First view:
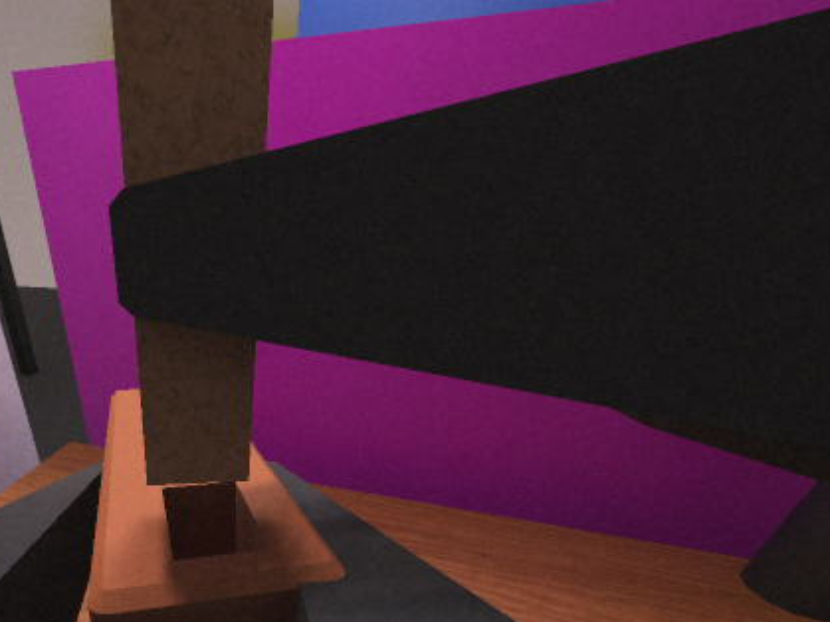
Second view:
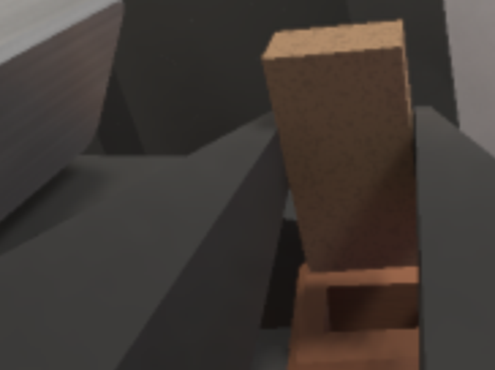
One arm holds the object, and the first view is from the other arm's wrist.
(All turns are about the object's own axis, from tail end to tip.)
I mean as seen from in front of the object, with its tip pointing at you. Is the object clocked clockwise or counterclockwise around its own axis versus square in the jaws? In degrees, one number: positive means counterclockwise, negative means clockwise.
0

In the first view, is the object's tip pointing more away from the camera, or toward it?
away

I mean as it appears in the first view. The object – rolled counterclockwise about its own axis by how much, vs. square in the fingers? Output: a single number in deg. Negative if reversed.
0
